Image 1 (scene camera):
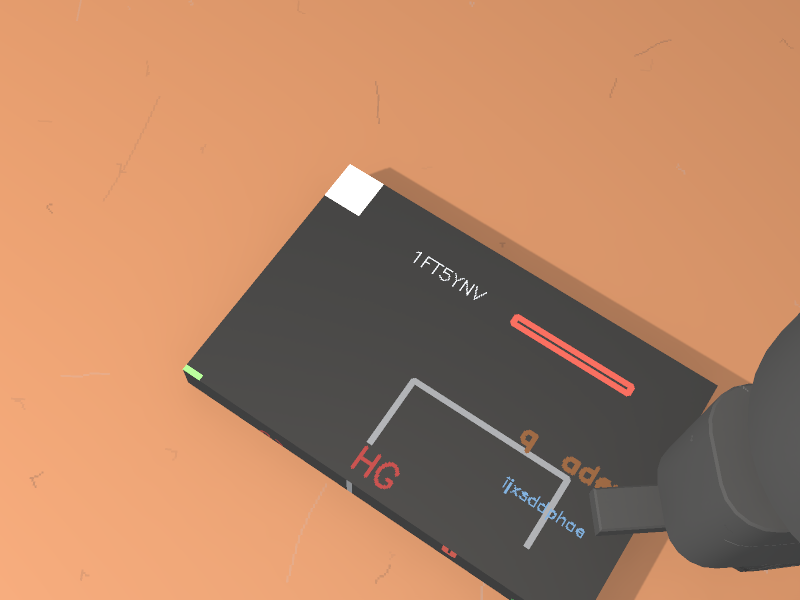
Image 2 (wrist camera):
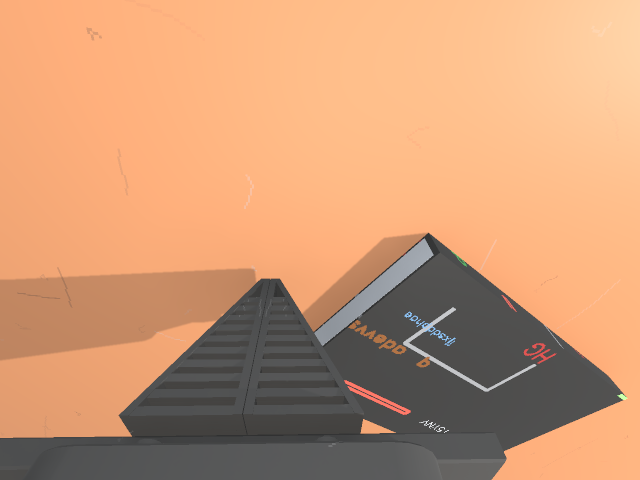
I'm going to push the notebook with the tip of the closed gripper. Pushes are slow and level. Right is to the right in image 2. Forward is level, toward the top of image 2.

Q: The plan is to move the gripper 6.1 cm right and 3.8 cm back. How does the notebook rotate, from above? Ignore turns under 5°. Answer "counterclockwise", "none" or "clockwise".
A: none

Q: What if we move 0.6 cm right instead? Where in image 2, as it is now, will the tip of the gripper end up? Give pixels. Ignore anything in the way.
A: (288, 297)
